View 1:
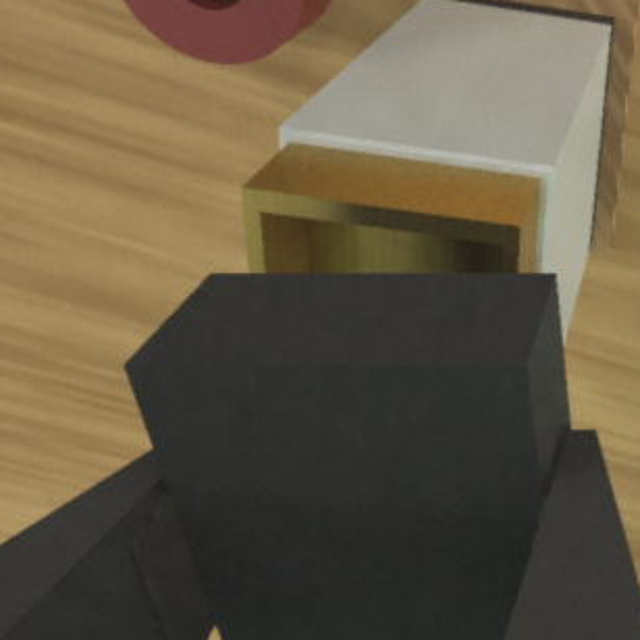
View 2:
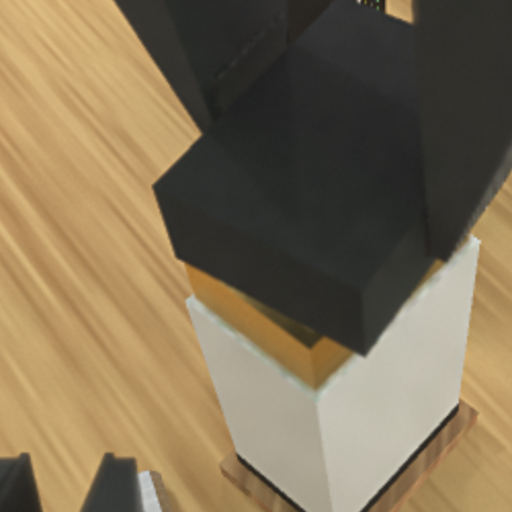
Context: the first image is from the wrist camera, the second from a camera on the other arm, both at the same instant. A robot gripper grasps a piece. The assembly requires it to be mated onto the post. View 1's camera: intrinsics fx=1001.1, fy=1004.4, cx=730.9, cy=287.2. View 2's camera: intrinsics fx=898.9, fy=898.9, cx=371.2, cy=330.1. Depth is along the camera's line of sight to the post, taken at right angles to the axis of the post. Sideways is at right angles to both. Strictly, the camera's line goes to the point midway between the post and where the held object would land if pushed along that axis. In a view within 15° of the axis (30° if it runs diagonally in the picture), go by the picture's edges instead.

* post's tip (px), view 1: (384, 370)
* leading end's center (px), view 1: (420, 460)
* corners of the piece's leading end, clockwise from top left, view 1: (212, 271), (556, 271), (589, 613), (310, 613)
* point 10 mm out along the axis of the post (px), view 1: (357, 421)
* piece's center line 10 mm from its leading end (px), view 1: (394, 523)
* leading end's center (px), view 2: (353, 201)
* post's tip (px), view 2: (331, 221)
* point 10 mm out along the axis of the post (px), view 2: (327, 182)
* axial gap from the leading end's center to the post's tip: 13 mm
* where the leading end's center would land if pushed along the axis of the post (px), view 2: (356, 251)
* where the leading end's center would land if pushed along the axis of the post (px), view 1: (449, 392)

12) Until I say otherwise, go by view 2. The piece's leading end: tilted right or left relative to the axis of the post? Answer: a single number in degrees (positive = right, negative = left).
0

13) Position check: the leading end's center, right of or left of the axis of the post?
right

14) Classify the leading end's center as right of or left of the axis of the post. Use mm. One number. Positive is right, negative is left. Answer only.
4

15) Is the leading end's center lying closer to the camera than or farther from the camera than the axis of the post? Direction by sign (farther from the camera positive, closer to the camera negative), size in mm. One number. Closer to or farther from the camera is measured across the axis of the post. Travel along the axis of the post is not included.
-7

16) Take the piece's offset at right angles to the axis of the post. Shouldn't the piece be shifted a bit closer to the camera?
No

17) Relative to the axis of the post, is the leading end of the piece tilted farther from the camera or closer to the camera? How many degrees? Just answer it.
0°

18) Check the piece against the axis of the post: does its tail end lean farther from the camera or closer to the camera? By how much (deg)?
0°

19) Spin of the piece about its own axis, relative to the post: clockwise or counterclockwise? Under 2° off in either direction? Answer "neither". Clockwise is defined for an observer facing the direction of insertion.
counterclockwise

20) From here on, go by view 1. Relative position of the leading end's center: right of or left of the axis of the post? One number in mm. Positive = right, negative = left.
8

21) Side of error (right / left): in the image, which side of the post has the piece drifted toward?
Right
